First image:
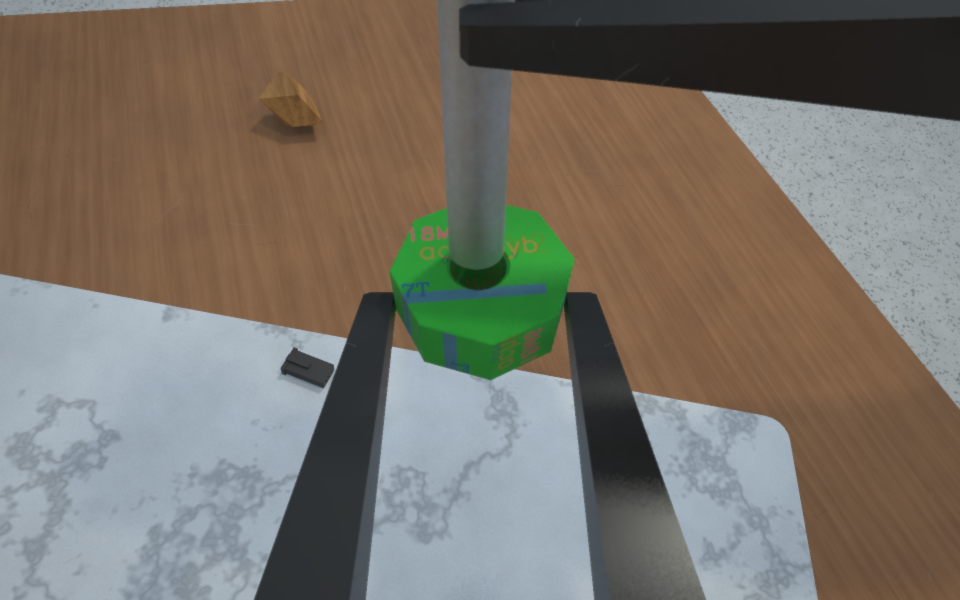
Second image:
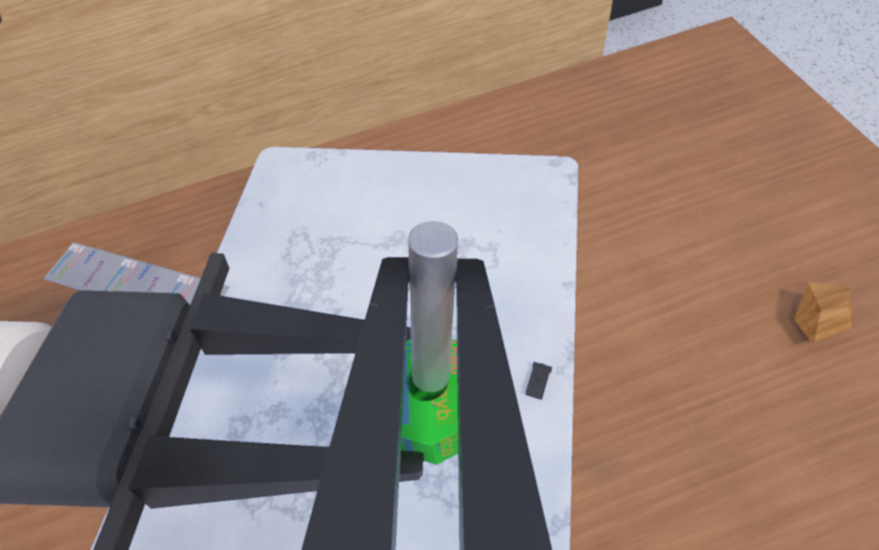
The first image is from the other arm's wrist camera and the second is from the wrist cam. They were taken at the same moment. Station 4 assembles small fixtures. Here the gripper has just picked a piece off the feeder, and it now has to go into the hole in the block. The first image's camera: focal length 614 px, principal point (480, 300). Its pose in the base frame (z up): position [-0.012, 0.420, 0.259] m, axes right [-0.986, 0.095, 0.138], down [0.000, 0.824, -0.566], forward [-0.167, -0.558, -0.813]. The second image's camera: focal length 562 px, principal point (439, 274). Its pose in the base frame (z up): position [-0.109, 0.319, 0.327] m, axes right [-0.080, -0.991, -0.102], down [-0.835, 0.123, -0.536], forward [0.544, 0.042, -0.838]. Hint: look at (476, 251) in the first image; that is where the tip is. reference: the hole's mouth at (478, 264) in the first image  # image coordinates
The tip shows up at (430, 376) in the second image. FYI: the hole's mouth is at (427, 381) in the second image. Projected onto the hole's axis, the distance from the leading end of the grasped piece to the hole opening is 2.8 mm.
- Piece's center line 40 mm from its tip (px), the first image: (476, 87)
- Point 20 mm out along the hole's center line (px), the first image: (479, 203)
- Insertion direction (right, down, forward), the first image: [-0.01, 0.57, 0.82]
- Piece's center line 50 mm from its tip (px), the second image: (432, 280)
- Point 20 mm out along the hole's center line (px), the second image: (419, 349)
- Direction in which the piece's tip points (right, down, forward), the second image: [-0.02, 0.65, 0.76]
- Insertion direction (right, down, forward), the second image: [0.11, 0.64, 0.76]
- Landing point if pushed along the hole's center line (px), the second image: (431, 380)
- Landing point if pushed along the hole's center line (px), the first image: (476, 259)
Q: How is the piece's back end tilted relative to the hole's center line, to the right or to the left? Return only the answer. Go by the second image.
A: Right
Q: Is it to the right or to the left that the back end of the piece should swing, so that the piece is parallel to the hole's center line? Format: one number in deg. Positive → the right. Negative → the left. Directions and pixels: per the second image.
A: -7
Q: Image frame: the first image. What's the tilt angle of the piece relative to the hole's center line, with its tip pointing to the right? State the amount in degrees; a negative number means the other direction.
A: 0
